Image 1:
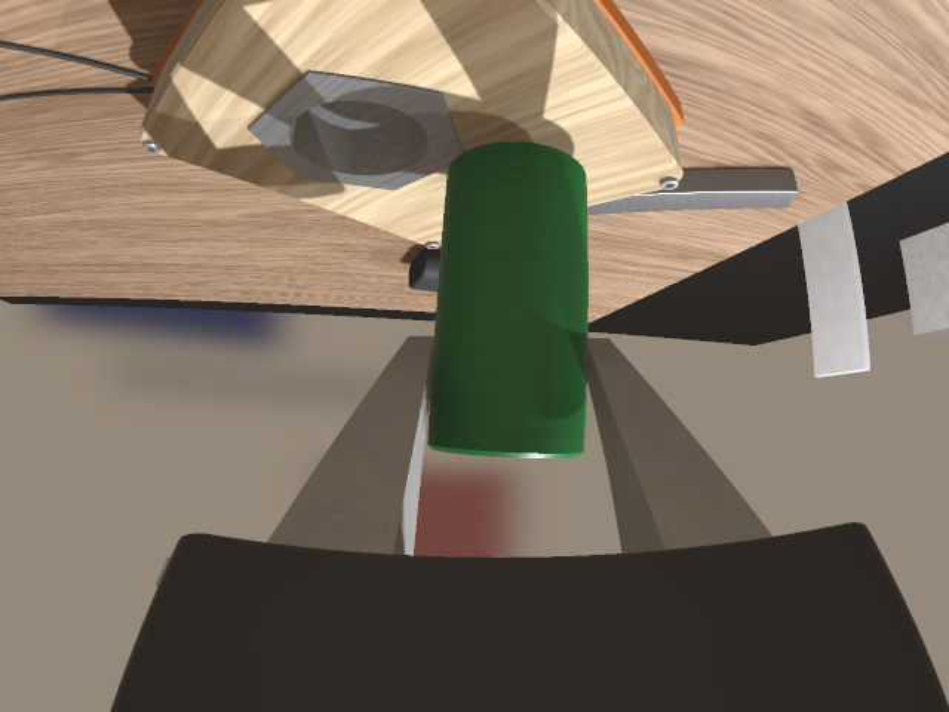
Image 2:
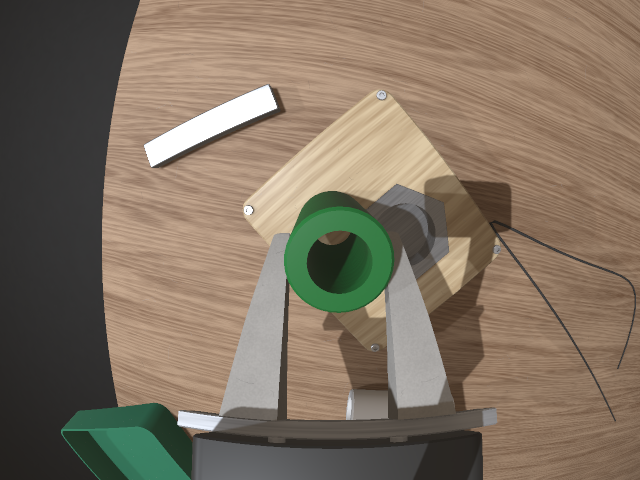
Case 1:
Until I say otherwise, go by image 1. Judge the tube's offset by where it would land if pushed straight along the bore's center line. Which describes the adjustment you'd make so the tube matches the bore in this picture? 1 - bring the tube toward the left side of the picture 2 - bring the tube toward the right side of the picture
1

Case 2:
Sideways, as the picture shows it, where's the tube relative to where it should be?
Too far right

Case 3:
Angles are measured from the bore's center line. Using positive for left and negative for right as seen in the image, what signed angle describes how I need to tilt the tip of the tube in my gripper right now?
1.7°

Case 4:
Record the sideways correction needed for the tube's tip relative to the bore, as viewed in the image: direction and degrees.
Left, 1.7°

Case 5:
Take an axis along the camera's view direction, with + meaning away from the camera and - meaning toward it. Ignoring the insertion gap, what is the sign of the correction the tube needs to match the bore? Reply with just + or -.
-

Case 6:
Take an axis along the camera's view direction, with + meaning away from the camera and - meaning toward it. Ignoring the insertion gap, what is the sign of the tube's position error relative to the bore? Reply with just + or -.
+

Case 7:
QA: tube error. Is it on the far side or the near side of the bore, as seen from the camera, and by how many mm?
Far side, 3.4 mm
